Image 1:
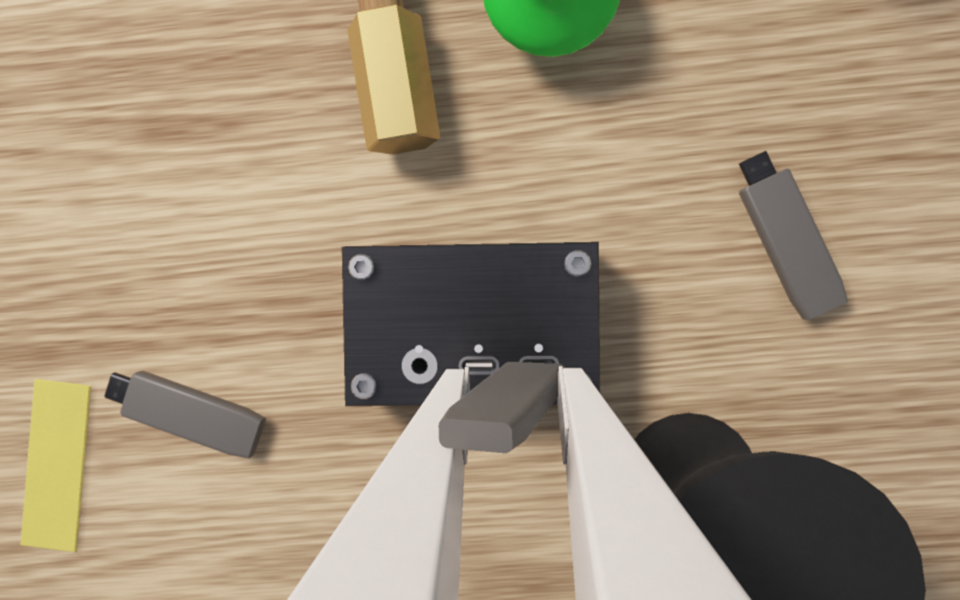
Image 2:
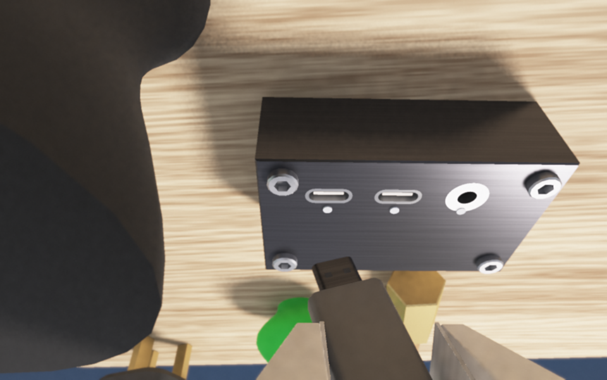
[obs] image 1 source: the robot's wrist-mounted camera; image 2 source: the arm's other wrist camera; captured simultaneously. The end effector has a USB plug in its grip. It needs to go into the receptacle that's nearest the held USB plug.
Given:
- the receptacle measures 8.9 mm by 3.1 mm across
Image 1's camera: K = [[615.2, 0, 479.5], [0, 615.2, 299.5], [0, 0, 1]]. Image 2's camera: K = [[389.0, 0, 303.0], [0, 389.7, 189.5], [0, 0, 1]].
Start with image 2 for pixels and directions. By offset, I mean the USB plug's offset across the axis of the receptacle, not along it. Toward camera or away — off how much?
1.5 mm away from the camera.

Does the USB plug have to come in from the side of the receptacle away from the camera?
Yes

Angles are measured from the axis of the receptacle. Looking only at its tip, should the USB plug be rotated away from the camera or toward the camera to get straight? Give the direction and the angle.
Toward the camera, 4°

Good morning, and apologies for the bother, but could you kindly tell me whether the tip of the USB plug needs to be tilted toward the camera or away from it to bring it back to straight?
Toward

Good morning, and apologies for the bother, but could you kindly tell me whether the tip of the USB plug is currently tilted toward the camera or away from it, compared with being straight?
Away

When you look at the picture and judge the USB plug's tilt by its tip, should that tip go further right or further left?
The tip should go further right.

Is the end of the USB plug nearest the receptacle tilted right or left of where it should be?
left
